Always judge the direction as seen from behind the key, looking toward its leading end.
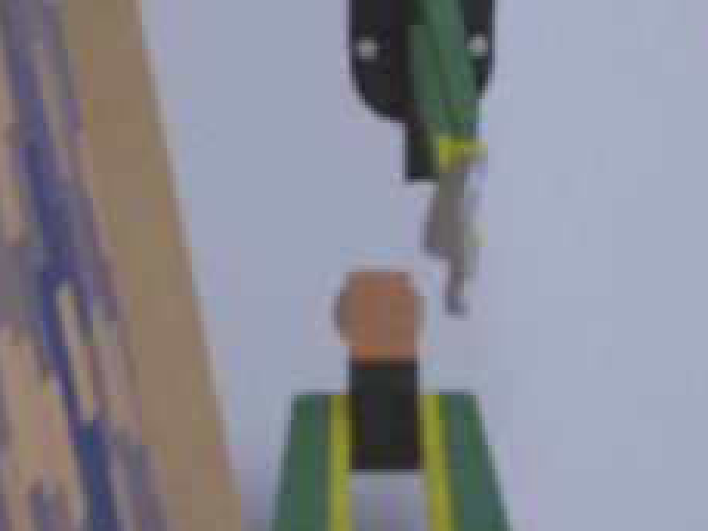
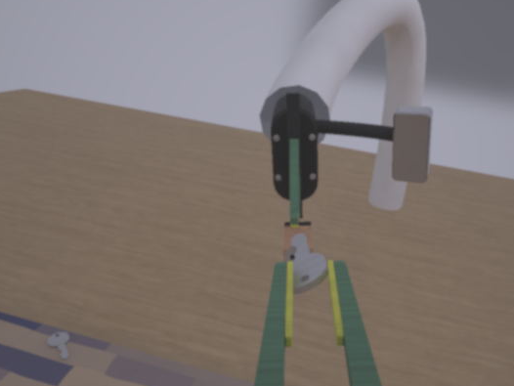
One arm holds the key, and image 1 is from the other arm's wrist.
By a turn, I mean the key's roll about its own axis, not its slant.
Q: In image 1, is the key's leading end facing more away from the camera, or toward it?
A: toward

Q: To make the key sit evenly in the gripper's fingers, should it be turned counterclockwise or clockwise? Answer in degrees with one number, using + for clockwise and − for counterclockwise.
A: 23

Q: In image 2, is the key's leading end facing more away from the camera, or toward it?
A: away
